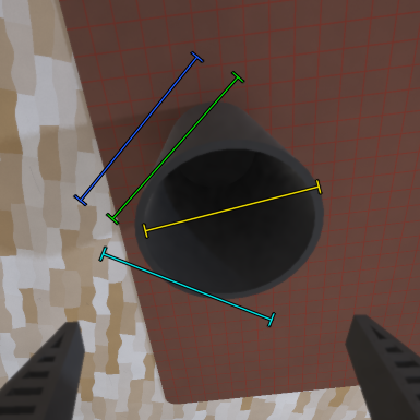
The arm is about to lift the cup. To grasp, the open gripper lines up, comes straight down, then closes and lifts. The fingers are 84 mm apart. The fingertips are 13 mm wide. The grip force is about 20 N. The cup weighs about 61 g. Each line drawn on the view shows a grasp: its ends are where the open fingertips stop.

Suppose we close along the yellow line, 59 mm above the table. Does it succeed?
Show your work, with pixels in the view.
Open fingertips: (145, 230) and (318, 186)
Way in: clear.
The fingers overlap it by 27 mm from their tips.
Width at the pads: 76 mm
Once gripped, the pads press on it head-on.
Weight: about 61 g
Center of mass: (220, 179), 7 mm horizontally from the middle of where it's gripped
The pads can hold that.
Answer: Yes
